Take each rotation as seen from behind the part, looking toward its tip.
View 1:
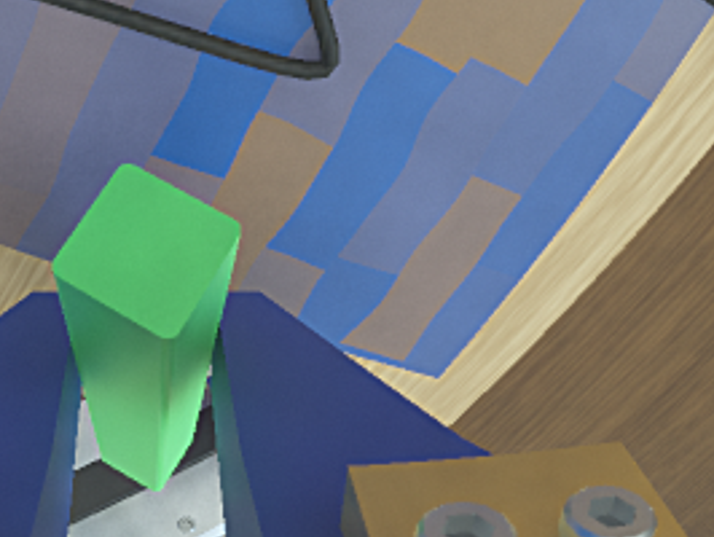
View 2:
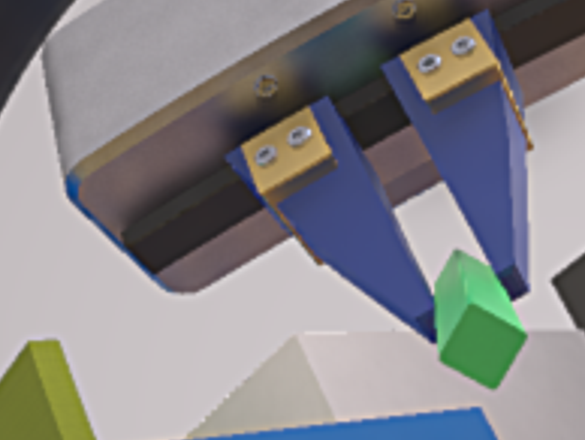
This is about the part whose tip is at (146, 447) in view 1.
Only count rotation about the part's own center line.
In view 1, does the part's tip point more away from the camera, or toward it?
Away
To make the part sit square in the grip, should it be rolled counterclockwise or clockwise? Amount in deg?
31.5° counterclockwise
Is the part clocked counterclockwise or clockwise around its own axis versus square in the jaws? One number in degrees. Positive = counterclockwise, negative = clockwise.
-31.5
